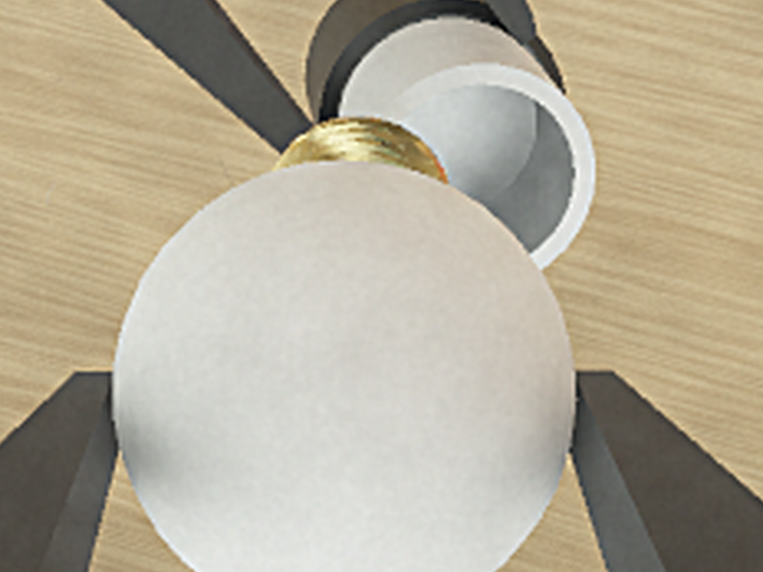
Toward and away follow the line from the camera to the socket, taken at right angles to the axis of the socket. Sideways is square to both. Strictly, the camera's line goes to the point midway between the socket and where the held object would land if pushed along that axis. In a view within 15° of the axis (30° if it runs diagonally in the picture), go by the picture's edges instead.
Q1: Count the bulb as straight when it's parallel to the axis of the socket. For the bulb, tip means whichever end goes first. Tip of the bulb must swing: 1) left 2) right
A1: 1

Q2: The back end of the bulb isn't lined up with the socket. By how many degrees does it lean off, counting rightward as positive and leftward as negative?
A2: -8°

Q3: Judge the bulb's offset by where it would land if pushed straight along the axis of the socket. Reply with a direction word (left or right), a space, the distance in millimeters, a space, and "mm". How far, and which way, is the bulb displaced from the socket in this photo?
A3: left 9 mm

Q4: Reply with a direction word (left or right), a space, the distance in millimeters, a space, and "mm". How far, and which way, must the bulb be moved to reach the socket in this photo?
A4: right 9 mm
